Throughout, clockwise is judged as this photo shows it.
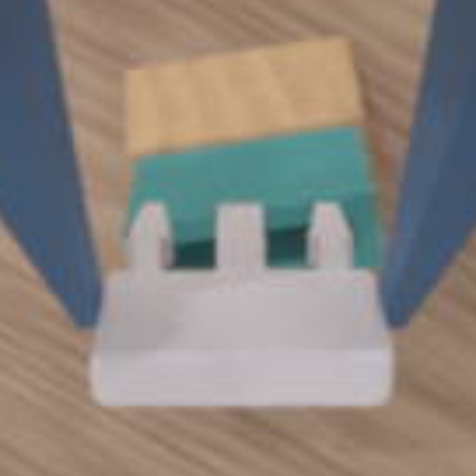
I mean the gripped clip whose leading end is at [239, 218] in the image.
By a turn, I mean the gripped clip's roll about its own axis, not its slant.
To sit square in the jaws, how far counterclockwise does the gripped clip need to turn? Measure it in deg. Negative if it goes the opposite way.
0.0
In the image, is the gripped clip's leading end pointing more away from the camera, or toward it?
Away
